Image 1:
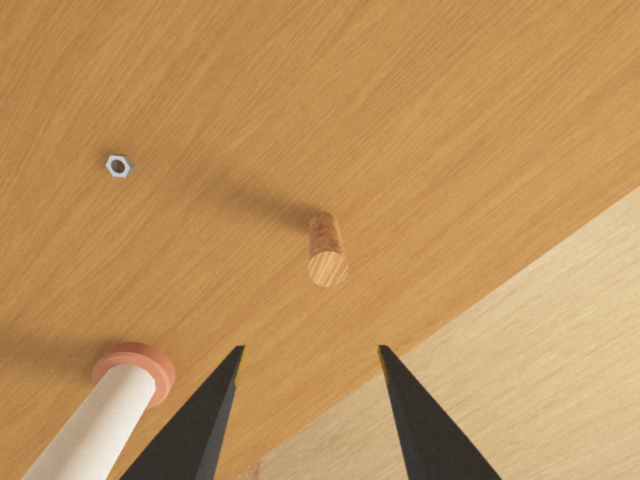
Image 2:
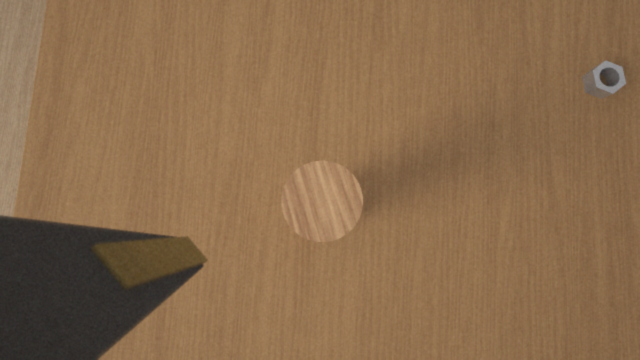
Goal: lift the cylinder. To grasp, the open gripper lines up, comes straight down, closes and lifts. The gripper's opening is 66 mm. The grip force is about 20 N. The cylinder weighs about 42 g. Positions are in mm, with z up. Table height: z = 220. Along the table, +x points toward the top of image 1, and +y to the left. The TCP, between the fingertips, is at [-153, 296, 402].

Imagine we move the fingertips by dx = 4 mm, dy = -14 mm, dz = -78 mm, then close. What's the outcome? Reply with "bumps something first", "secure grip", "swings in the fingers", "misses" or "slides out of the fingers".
misses

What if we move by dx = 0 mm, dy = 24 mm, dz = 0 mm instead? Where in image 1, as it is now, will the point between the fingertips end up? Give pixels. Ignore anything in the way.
[264, 348]

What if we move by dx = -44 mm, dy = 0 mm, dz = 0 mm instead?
[312, 411]

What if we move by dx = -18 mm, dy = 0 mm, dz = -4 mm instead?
[311, 370]

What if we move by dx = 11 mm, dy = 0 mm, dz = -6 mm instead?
[312, 323]

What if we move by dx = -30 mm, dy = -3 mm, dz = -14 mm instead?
[318, 373]

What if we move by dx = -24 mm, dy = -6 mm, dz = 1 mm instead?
[323, 385]

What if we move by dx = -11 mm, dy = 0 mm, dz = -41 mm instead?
[312, 316]

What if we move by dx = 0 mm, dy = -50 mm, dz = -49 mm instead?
[389, 295]
